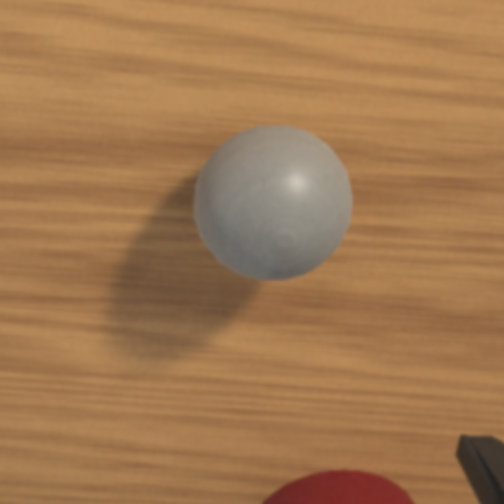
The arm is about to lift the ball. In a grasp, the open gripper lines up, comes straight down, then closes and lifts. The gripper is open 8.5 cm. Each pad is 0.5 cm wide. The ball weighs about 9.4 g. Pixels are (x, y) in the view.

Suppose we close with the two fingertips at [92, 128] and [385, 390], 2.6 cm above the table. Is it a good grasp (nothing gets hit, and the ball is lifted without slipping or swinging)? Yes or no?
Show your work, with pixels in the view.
Way in: clear.
The fingers overlap it by 0.3 cm from their tips.
They meet a corner or a slope.
That's too steep for friction to hold.
Answer: No
